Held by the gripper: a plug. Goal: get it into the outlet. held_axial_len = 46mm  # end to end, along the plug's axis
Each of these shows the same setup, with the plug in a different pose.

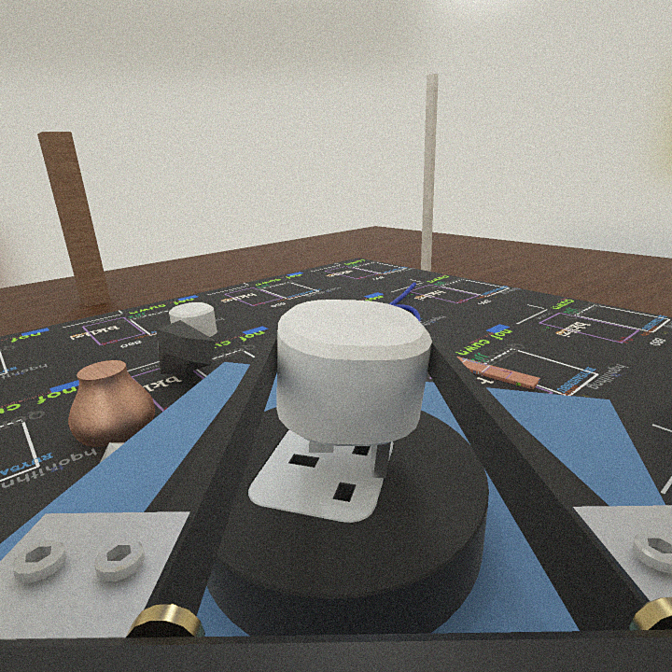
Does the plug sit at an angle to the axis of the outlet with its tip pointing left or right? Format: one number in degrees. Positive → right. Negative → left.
-6
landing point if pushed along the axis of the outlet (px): (343,456)
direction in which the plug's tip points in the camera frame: [-0.07, 0.92, 0.39]

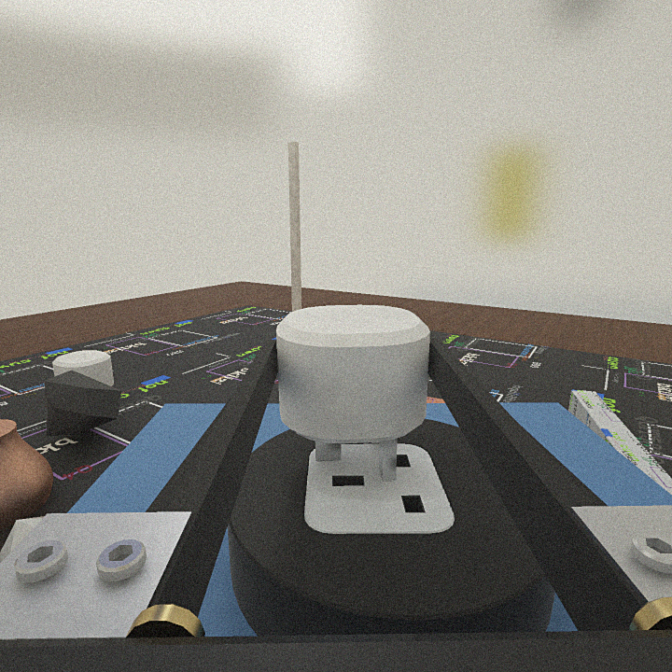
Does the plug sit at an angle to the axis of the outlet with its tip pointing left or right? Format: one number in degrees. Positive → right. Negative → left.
0
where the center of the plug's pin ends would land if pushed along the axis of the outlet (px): (351,458)
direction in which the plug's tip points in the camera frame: [0.01, 0.96, 0.26]

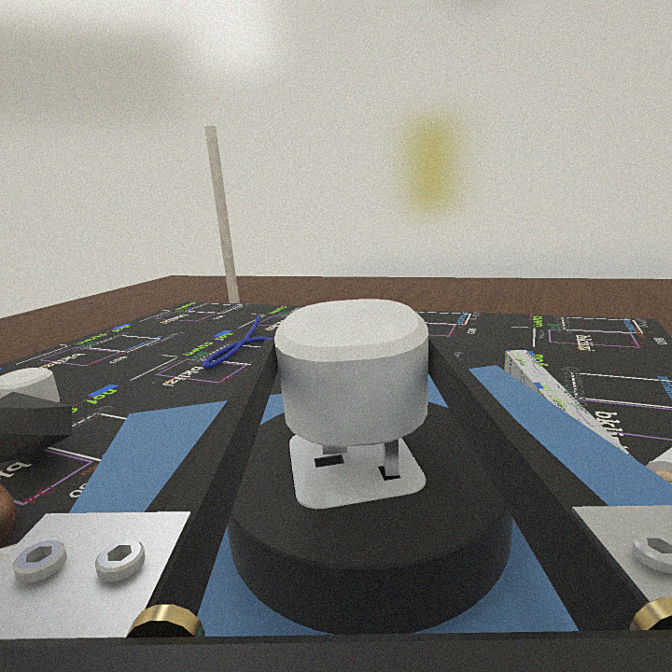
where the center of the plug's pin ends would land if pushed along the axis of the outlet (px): (358,453)
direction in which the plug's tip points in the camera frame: [0.07, 0.92, 0.39]

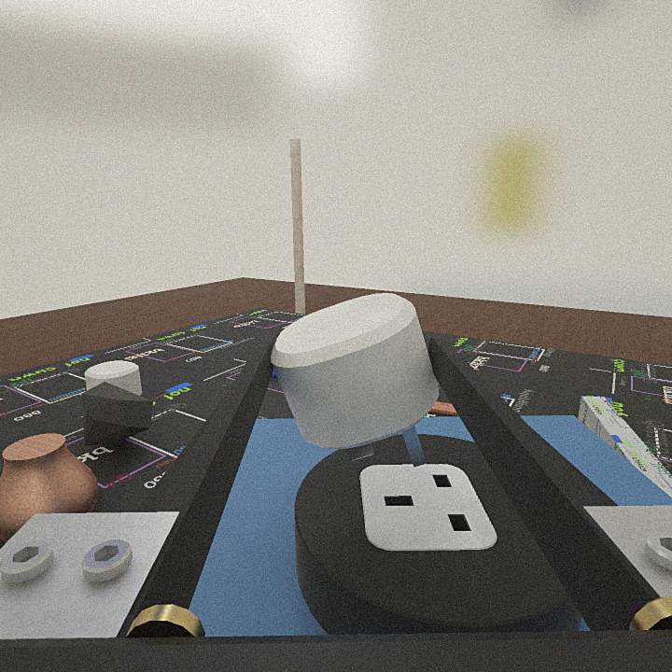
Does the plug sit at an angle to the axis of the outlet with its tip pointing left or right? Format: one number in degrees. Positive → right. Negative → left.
17
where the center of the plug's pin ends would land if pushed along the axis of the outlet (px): (382,497)
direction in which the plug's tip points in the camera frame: [0.32, 0.89, 0.32]

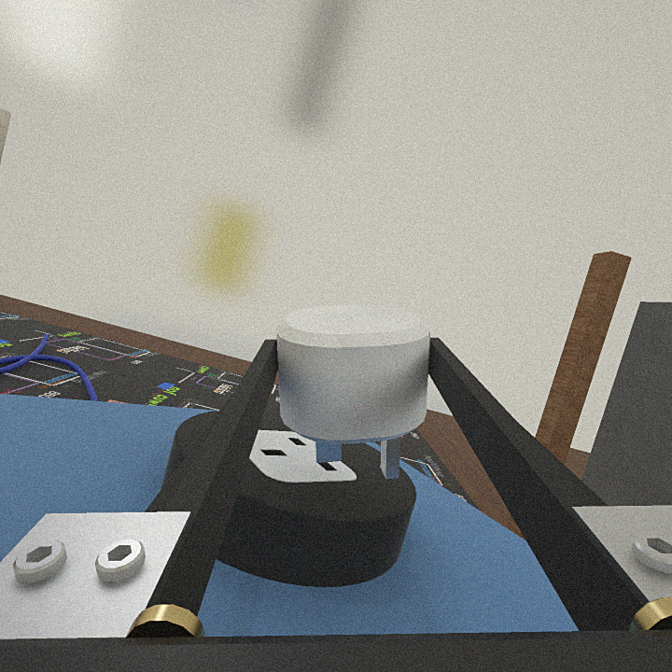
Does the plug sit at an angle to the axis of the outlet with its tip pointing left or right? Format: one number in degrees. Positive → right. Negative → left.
15
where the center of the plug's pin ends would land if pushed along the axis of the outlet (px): (340,495)
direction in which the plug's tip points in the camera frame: [0.01, 0.96, 0.26]

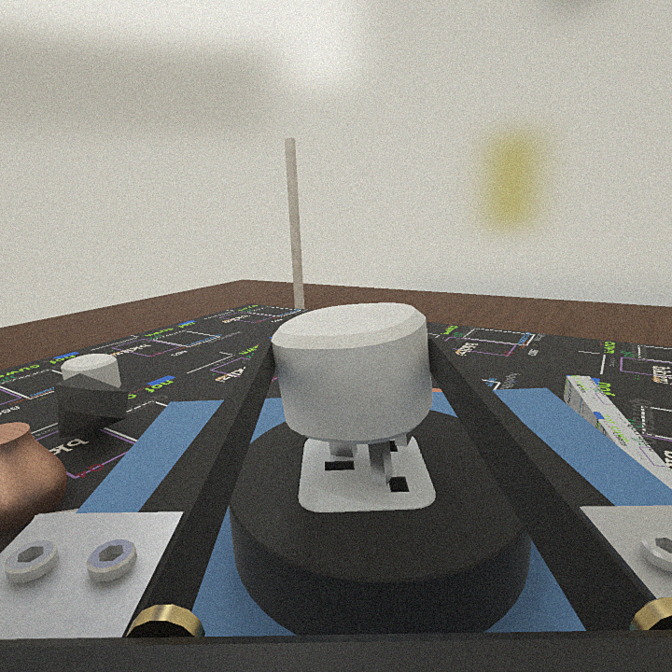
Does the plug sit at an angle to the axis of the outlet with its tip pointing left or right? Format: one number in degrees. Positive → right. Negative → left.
6
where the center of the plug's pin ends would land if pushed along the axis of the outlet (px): (365,461)
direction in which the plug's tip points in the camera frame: [0.14, 0.96, 0.26]

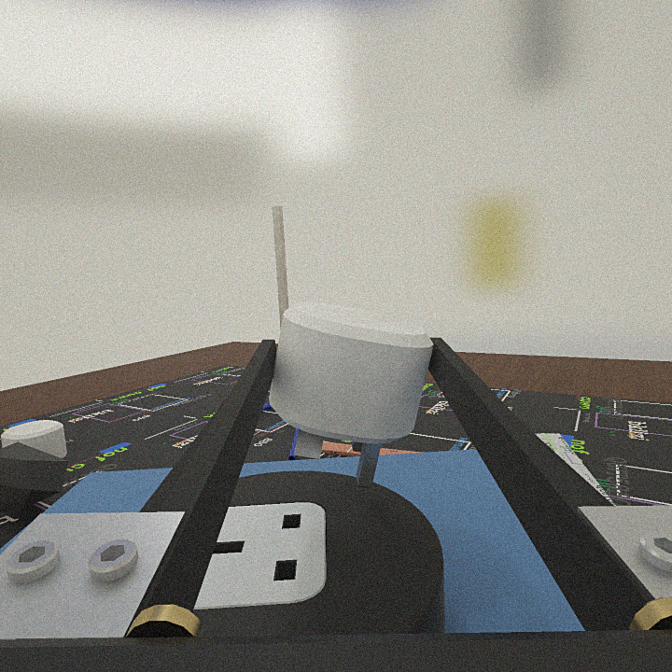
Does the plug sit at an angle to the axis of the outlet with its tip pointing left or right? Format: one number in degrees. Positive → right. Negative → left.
-13
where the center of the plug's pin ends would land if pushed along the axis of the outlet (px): (332,503)
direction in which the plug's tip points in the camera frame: [-0.19, 0.96, 0.18]

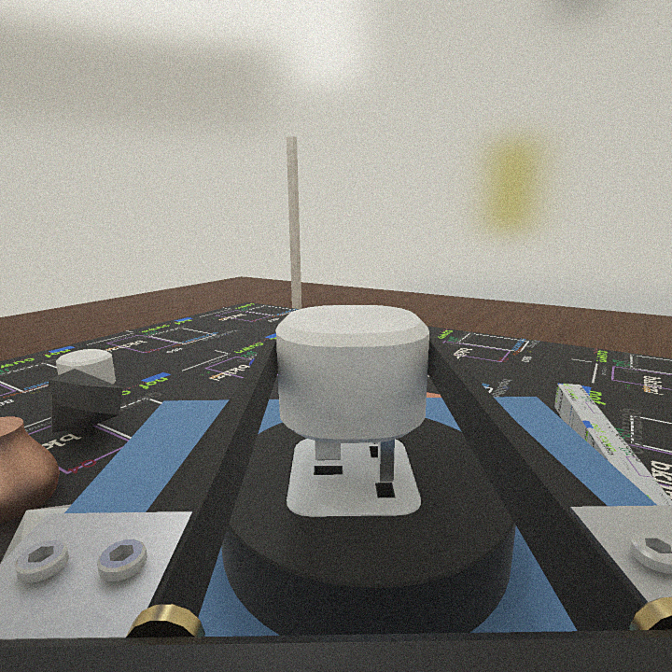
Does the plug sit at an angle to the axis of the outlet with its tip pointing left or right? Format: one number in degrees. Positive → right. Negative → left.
0
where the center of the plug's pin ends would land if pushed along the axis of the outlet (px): (351,469)
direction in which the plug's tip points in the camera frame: [0.01, 0.96, 0.26]
